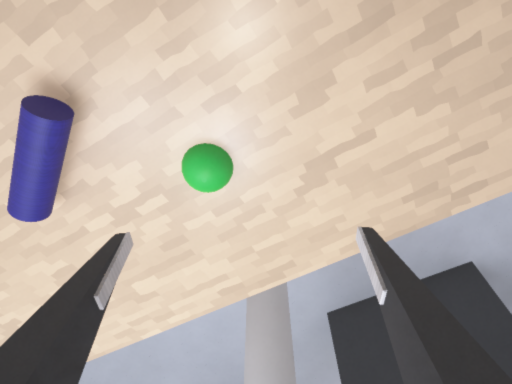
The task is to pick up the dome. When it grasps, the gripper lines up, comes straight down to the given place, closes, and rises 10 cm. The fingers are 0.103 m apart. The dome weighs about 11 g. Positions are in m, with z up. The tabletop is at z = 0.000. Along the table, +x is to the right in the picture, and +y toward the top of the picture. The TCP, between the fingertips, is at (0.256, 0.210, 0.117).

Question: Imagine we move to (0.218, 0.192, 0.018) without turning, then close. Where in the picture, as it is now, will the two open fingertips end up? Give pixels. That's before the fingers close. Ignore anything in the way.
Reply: (128, 167) and (266, 163)

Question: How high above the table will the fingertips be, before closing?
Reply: 0.018 m

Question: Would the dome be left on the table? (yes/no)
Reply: yes
